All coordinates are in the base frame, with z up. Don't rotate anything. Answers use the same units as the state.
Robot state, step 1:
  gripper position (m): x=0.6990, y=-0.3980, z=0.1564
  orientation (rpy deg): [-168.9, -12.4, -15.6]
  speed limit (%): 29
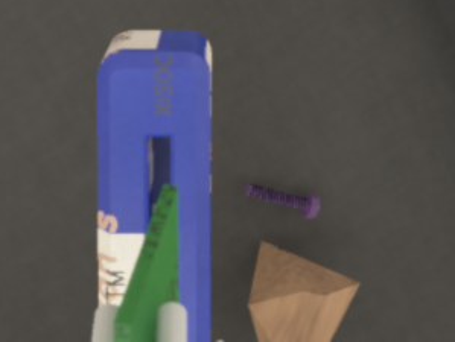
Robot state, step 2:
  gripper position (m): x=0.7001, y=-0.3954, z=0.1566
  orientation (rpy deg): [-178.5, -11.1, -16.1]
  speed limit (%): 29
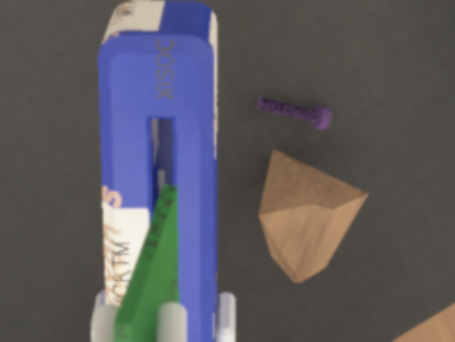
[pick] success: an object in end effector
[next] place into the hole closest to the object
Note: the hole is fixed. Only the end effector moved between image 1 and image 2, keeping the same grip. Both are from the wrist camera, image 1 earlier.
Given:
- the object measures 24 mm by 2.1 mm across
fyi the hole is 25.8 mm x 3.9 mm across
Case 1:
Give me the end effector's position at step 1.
x=0.6990, y=-0.3980, z=0.1564

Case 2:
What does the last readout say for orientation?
[-178.5, -11.1, -16.1]
